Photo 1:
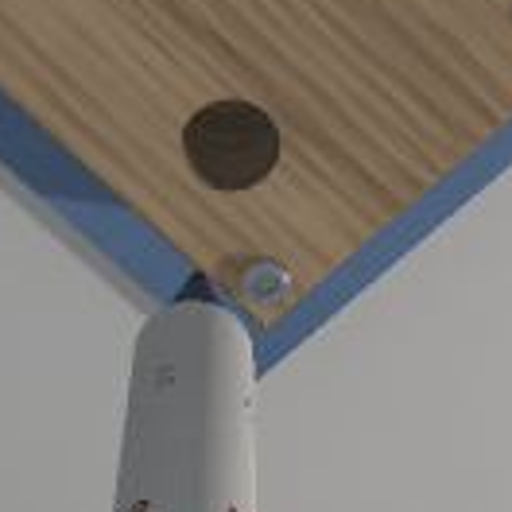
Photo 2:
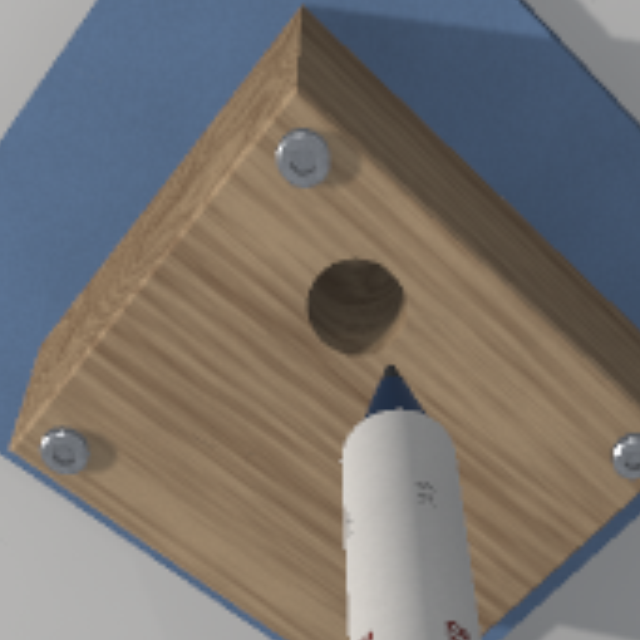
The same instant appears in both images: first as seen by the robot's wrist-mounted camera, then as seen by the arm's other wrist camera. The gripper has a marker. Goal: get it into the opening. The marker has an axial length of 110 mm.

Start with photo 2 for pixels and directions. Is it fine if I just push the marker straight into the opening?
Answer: No. Tilt the marker's rear end 2° to the near side, pivoting on its leading end. Shift the marker 3.9 mm left and 4.9 mm to the far side. Then push it straight in.
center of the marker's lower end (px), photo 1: [197, 275]
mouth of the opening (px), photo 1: [230, 145]
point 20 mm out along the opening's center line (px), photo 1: [233, 212]
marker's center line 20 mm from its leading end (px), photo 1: [193, 358]
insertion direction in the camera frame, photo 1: [-0.02, -0.37, 0.93]
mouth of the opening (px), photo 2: [357, 308]
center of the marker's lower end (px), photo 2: [390, 369]
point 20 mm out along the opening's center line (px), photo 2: [357, 382]
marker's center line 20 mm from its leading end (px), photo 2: [399, 465]
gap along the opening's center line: 26.8 mm
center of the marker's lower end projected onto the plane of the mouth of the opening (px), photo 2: [386, 270]
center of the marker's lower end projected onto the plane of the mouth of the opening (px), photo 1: [197, 179]
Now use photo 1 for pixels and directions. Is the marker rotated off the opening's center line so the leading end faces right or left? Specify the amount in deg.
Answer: right, 1°
